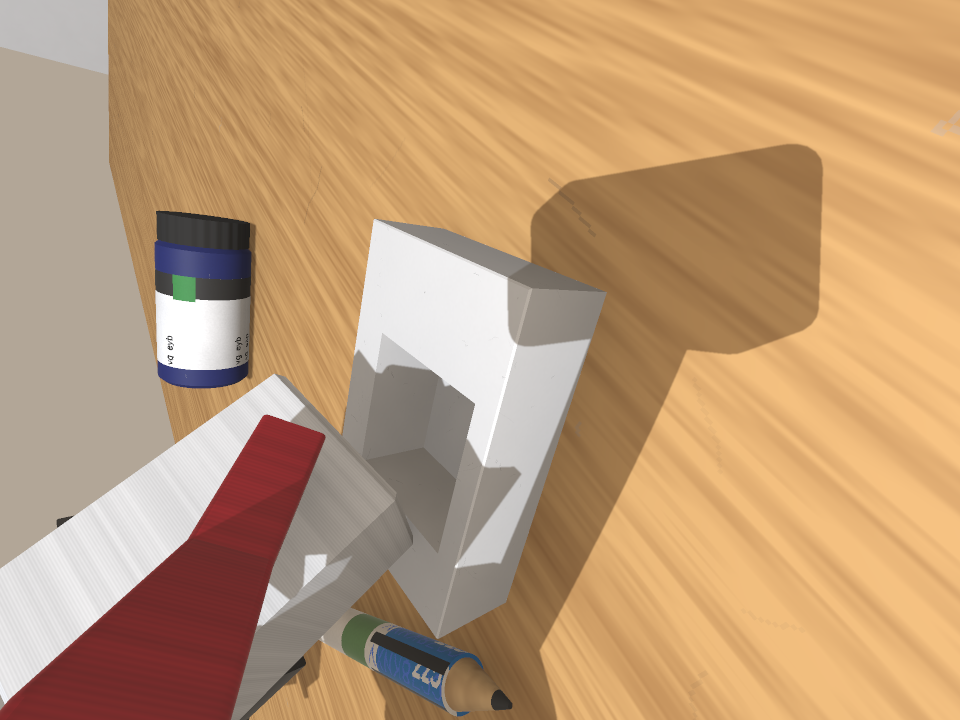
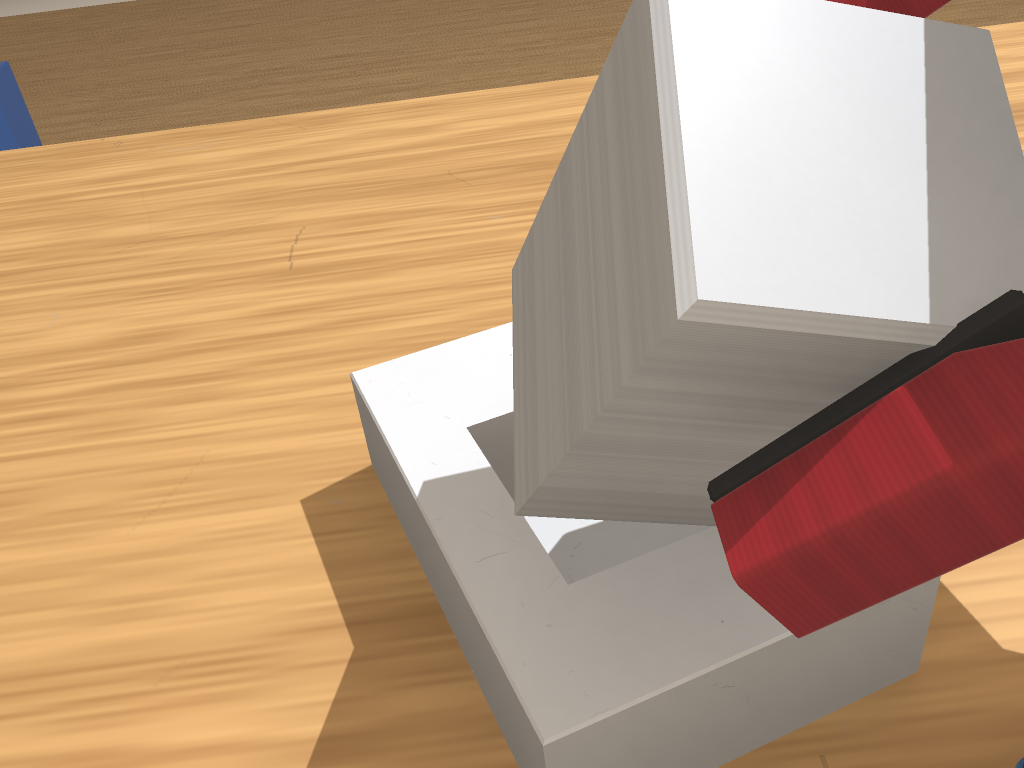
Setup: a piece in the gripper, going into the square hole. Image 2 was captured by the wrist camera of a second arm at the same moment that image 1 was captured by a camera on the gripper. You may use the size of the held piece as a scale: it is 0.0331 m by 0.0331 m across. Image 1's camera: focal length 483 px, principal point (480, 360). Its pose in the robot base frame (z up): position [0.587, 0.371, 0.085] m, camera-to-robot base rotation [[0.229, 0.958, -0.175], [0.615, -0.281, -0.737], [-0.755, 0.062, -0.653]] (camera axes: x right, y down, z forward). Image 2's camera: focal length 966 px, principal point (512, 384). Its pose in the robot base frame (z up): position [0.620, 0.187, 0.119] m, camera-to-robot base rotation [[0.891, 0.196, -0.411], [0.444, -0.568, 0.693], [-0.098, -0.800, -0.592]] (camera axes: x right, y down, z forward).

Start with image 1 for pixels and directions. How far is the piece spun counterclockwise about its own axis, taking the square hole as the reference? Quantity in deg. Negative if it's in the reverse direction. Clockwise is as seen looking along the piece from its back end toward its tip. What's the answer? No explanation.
-21
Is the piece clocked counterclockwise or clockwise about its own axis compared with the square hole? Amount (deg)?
clockwise, 21°
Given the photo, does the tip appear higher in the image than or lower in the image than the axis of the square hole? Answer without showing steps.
lower
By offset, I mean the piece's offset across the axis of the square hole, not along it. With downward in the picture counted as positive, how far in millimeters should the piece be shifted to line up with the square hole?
-2.8 mm
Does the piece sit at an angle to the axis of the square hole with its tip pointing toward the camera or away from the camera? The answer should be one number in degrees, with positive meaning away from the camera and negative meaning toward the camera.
-18
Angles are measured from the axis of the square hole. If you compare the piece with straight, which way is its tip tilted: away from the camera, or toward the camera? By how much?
Toward the camera, 18 degrees
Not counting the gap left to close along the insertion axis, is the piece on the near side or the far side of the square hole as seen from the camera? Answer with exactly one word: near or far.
far
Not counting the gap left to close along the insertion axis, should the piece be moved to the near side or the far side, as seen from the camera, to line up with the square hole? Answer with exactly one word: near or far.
near
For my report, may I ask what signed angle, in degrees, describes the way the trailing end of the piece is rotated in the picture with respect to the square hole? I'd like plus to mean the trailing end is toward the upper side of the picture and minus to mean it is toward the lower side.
-30°
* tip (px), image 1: (354, 462)
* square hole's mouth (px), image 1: (408, 437)
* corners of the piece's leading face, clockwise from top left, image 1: (285, 376), (396, 492), (412, 535), (325, 441)
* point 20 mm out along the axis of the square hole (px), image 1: (317, 455)
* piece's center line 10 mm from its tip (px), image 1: (312, 498)
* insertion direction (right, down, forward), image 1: [0.75, -0.06, 0.65]
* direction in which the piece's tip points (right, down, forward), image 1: [0.69, -0.60, 0.40]
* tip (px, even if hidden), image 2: (636, 399)
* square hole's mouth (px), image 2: (625, 456)
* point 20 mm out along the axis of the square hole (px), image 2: (621, 336)
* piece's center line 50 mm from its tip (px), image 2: (842, 169)
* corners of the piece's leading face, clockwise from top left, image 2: (518, 282), (735, 305), (760, 522), (521, 509)
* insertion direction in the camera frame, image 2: [0.10, 0.80, 0.59]
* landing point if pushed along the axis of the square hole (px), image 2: (638, 470)
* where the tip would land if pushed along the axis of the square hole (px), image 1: (406, 450)
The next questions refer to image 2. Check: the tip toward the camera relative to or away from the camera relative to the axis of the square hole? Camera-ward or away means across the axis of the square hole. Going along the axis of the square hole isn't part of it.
toward
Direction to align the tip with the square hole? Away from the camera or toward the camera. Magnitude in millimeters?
away, 2.9 mm
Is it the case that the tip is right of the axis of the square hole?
yes
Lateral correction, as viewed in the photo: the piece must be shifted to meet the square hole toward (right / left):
Left
